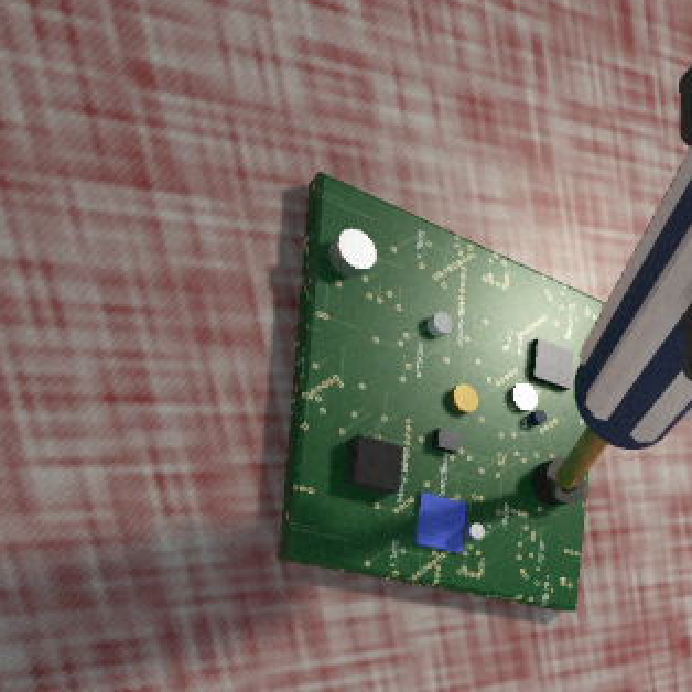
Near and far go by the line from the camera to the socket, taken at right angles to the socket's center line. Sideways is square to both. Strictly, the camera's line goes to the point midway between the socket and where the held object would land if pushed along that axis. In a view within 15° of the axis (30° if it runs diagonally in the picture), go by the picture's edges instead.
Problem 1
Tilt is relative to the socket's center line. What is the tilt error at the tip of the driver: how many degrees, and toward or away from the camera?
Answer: 15° away from the camera
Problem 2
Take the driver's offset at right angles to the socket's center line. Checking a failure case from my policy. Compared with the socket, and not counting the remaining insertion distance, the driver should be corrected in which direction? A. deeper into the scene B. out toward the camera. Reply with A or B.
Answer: A
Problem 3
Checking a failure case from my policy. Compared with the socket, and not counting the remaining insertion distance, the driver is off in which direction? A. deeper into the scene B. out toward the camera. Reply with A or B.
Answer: B
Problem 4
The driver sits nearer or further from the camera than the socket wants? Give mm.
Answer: Nearer, 2 mm.
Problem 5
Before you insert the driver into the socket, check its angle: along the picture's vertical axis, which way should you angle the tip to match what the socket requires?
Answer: Up
